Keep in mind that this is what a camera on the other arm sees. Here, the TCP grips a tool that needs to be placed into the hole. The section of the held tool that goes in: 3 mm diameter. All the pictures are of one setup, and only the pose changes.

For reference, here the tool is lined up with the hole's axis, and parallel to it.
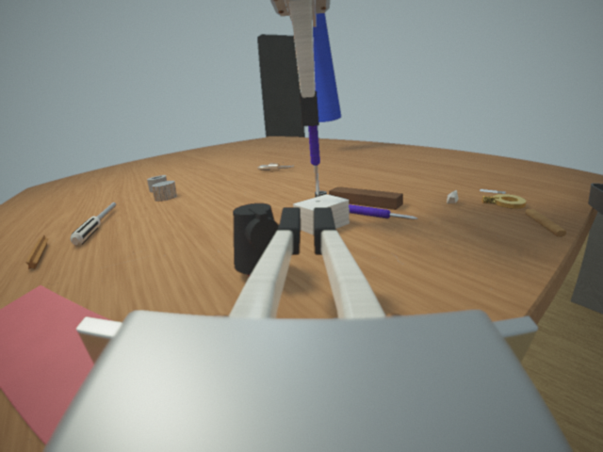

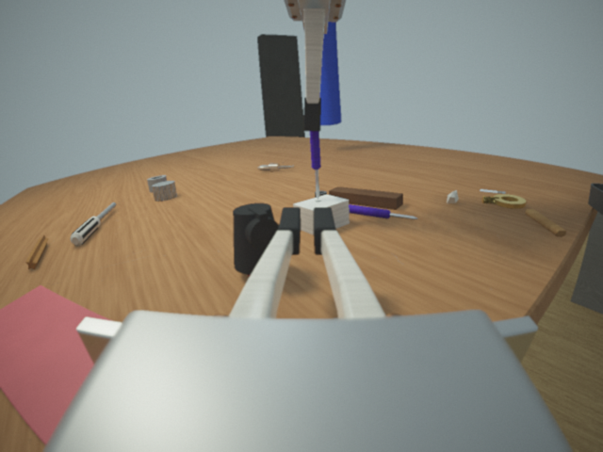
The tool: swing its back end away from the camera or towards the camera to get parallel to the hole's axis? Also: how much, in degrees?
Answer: towards, 6°
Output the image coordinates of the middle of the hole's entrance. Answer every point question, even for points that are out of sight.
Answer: [318, 200]

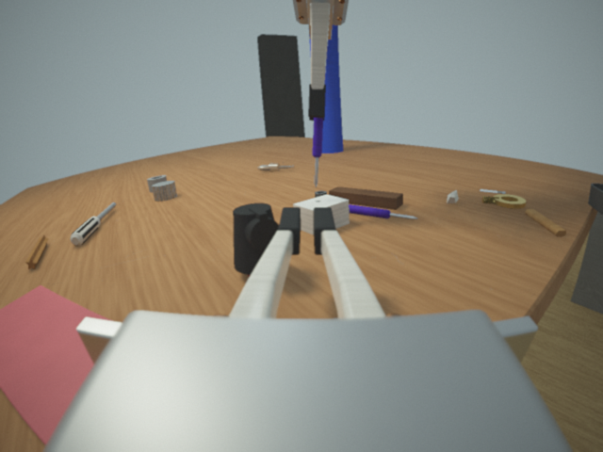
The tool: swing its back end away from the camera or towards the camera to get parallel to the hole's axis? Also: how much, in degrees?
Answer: towards, 10°
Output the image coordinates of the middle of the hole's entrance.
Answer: [318, 200]

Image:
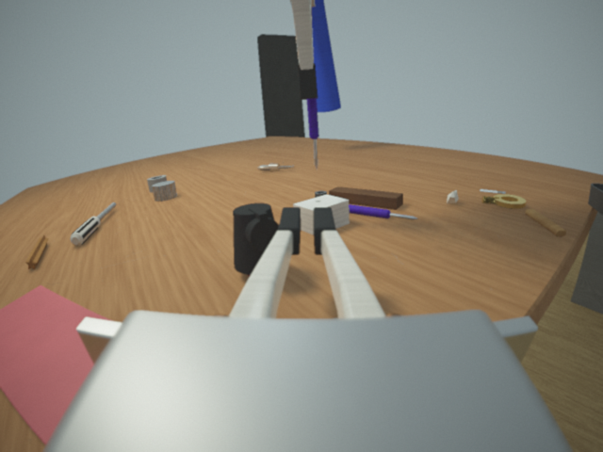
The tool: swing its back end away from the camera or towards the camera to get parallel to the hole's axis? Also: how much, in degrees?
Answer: 0°
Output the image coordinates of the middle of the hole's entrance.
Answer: [318, 200]

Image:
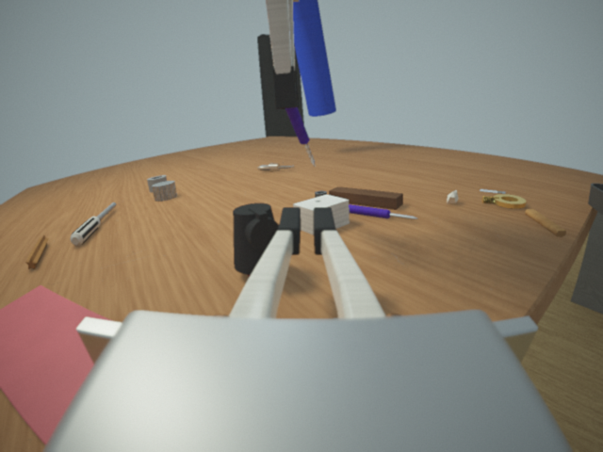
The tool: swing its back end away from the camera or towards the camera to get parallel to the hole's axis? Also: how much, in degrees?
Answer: away, 33°
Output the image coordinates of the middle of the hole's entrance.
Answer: [318, 200]

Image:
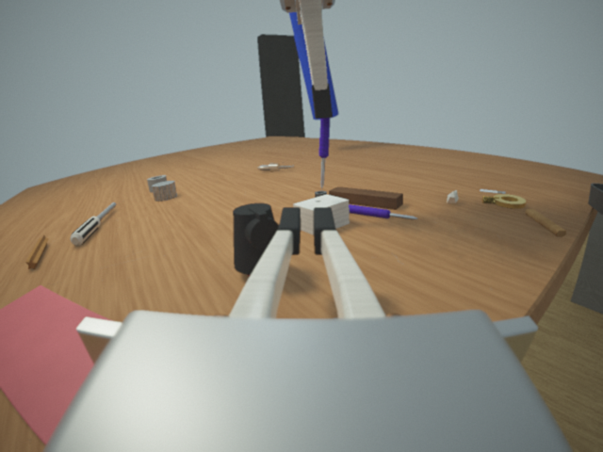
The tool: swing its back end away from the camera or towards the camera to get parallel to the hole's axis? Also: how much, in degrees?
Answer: towards, 9°
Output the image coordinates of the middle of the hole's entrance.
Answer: [318, 200]

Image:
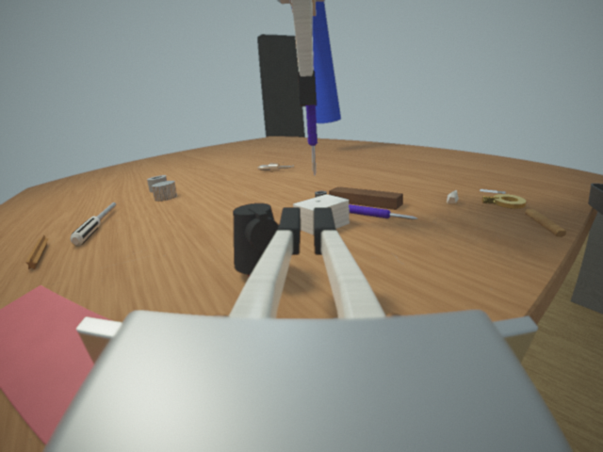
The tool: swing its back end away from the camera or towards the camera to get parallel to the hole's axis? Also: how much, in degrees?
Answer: towards, 2°
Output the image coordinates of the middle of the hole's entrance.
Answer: [318, 200]
